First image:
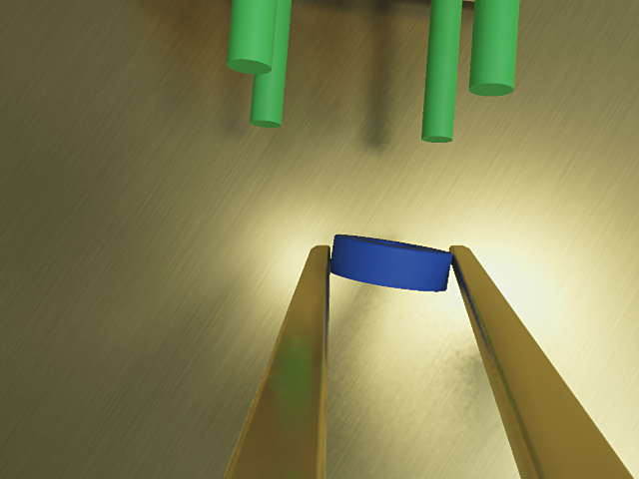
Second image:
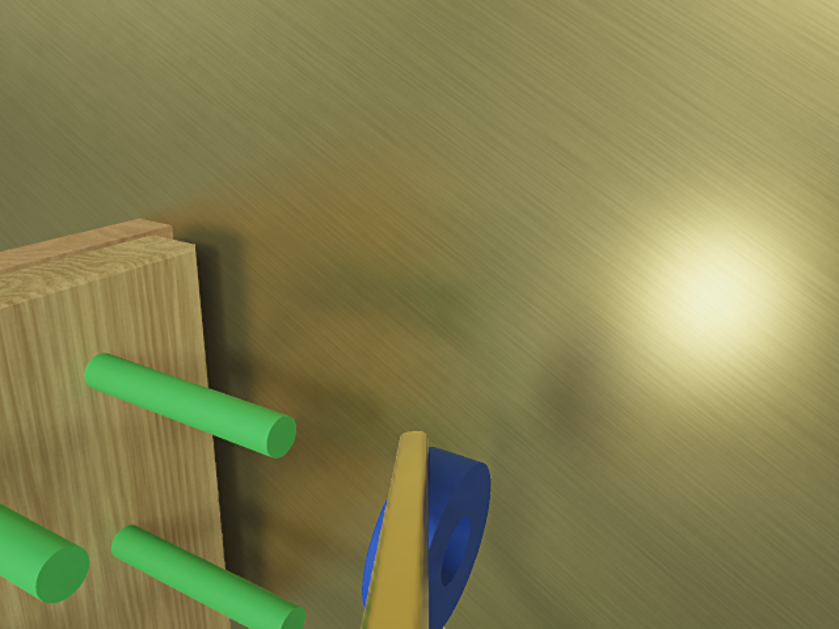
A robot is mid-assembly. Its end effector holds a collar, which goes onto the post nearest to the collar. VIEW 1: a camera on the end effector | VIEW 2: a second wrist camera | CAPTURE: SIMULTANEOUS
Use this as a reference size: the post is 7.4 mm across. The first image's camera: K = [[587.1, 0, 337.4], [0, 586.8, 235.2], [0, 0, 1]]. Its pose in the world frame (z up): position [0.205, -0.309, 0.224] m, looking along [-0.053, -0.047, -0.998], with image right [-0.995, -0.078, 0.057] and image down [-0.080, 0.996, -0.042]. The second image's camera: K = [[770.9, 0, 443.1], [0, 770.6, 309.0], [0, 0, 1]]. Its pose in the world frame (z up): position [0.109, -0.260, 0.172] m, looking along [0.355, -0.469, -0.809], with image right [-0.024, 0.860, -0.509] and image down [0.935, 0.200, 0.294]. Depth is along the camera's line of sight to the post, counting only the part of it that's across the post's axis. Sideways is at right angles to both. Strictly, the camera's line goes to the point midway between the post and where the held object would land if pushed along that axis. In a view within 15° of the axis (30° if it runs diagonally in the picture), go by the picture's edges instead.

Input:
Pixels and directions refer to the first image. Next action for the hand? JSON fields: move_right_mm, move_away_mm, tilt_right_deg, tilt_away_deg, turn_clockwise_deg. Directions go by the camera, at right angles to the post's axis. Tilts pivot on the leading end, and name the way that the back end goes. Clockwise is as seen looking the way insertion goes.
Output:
{"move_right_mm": 8.4, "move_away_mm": 2.0, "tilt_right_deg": 5, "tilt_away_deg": -5, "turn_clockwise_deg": 0}
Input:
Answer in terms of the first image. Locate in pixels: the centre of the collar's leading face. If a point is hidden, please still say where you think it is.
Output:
(393, 243)
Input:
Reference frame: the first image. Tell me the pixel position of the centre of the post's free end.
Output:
(436, 139)
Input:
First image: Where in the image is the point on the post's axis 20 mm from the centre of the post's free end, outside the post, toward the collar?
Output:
(430, 223)
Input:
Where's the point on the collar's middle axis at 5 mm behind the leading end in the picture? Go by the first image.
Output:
(389, 264)
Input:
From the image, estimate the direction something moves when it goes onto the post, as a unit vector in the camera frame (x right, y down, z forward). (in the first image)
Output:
[0.08, -1.00, 0.05]
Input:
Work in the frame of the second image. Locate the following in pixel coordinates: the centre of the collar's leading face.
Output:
(406, 531)
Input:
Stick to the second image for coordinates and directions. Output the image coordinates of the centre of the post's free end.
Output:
(281, 437)
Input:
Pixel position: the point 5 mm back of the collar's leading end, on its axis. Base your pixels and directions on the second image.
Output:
(435, 542)
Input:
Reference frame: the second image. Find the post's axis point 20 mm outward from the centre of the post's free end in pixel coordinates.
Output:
(379, 472)
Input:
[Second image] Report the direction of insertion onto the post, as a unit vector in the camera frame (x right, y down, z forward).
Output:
[-0.86, -0.20, 0.47]
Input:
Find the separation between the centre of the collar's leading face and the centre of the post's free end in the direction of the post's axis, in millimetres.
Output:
25
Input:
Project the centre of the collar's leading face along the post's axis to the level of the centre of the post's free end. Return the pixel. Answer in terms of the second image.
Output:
(282, 482)
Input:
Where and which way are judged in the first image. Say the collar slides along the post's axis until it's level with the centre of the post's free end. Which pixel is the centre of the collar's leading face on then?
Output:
(401, 135)
